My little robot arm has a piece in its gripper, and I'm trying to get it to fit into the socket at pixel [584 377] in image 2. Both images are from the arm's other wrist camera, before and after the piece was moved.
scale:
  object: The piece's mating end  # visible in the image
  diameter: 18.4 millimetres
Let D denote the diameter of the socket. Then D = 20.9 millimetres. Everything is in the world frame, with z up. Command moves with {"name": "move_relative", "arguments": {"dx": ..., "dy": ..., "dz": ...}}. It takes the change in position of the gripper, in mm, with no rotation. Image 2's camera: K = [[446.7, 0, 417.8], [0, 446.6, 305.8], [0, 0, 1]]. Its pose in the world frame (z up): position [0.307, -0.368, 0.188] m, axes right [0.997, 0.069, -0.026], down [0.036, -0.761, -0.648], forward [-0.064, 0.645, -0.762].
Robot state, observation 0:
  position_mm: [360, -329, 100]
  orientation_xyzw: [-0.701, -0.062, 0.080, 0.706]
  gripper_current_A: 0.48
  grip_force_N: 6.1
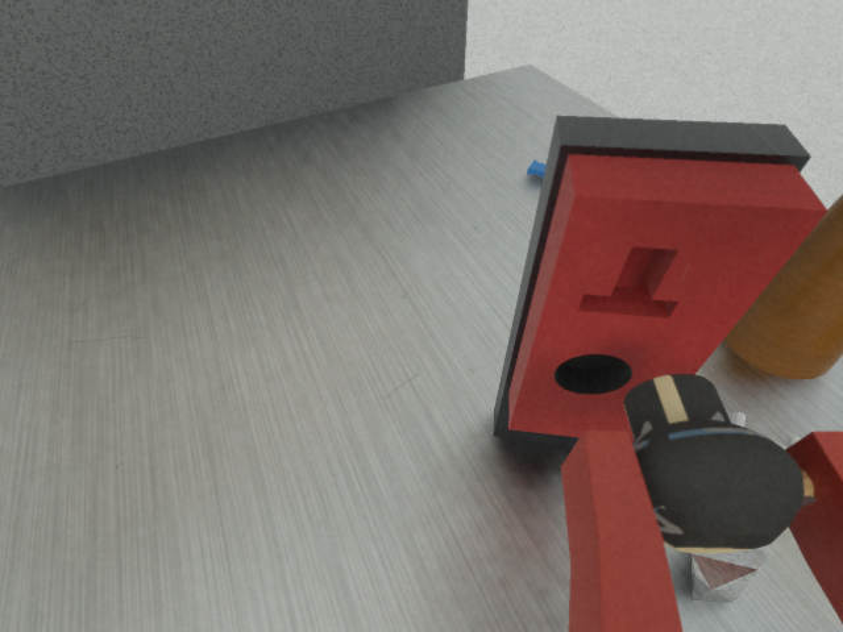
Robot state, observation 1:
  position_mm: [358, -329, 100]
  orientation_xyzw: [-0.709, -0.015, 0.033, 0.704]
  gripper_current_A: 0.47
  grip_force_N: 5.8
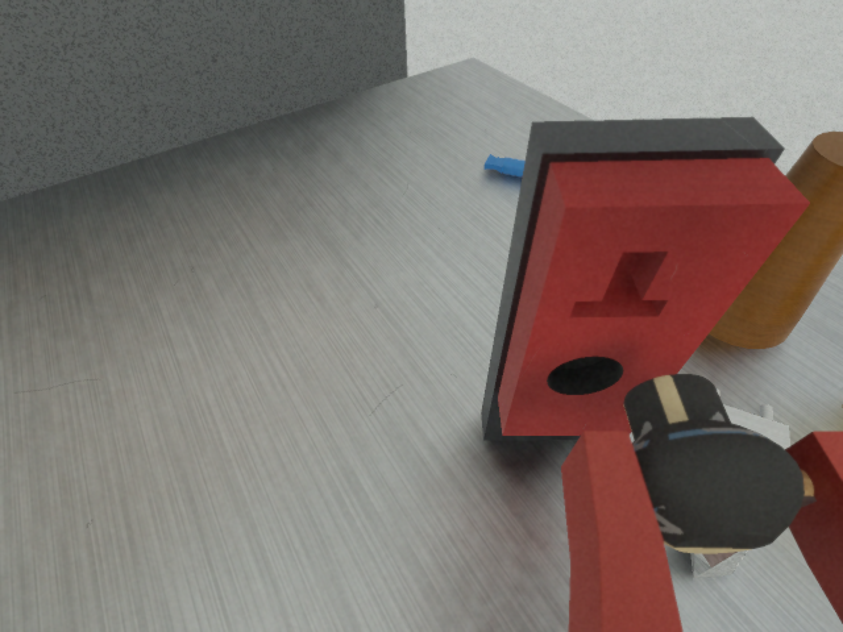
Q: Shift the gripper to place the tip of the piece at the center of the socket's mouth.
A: {"name": "move_relative", "arguments": {"dx": -9, "dy": 17, "dz": -22}}

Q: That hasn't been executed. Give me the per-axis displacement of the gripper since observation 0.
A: [-2, 0, 0]
